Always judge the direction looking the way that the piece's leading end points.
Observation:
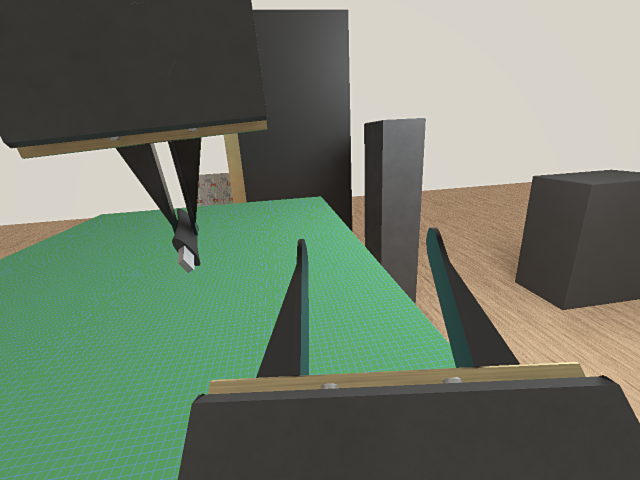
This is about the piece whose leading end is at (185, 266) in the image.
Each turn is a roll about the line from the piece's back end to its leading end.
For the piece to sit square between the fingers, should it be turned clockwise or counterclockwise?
Counterclockwise

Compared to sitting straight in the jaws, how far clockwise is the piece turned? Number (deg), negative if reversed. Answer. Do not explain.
25
